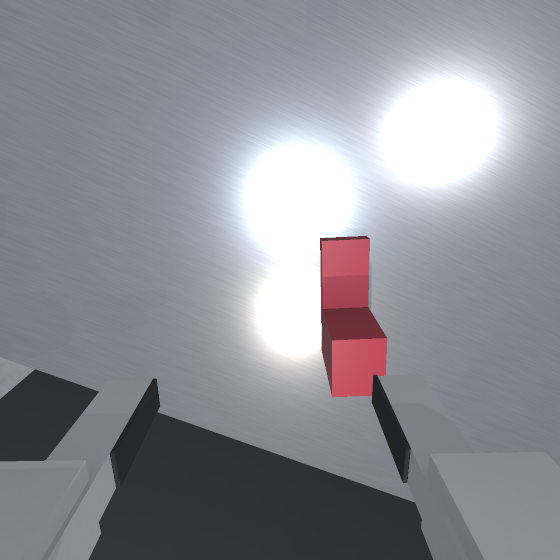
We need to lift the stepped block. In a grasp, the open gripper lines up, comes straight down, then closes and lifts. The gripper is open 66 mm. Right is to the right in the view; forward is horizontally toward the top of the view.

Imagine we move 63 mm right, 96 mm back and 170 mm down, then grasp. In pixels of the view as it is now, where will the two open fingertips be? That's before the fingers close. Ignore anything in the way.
[311, 373] and [392, 371]

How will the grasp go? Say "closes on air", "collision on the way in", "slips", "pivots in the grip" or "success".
success
